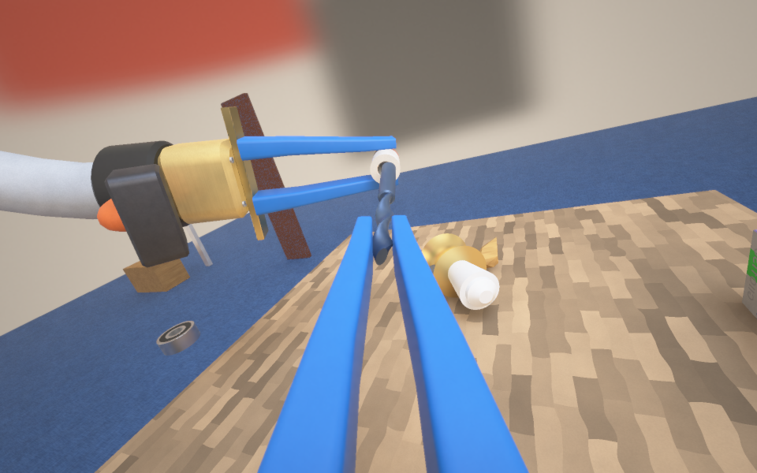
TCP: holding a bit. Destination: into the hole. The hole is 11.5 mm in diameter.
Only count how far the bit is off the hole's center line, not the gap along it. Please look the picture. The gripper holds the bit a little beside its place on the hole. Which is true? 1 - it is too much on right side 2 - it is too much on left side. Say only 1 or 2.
1

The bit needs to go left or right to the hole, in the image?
Left

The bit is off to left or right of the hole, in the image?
Right

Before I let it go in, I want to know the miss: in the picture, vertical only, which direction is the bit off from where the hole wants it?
Up

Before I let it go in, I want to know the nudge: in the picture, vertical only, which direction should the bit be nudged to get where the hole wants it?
Down

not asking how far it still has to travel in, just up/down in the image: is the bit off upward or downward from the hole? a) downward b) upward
b

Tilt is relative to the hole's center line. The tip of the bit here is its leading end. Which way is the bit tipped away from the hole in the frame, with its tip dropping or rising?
rising

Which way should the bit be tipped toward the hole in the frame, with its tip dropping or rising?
dropping

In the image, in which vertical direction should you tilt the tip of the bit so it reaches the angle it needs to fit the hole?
Down
